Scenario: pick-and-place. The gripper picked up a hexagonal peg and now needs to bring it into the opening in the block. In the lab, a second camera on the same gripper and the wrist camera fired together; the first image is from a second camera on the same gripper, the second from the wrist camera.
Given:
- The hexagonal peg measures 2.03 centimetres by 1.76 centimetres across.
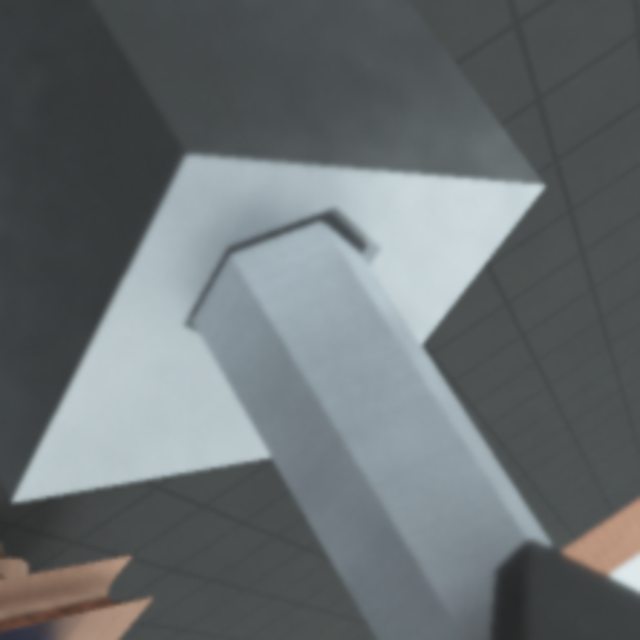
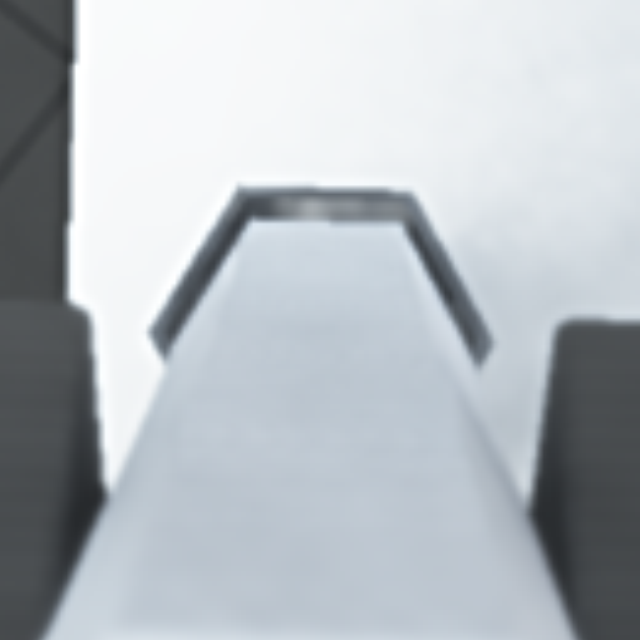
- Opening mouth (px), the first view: (286, 285)
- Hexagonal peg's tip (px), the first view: (279, 287)
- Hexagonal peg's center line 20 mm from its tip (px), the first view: (368, 430)
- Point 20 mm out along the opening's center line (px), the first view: (374, 427)
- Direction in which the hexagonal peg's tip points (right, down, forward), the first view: [-0.54, -0.80, 0.28]
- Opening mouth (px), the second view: (320, 337)
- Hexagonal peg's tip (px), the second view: (321, 351)
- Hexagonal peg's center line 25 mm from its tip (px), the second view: (319, 421)
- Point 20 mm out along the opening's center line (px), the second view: (318, 390)
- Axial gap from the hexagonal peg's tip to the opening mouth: 0 mm
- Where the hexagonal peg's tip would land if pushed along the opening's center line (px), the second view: (321, 350)
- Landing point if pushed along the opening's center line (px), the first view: (279, 286)

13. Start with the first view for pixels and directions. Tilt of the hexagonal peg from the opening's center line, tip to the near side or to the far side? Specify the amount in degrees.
0 deg

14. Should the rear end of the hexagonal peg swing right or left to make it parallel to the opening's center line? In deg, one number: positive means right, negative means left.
0

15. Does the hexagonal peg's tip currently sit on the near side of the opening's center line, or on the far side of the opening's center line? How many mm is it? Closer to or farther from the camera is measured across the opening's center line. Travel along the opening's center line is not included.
1 mm to the near side

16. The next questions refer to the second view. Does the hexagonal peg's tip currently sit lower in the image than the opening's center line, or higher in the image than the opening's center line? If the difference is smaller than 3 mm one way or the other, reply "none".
none
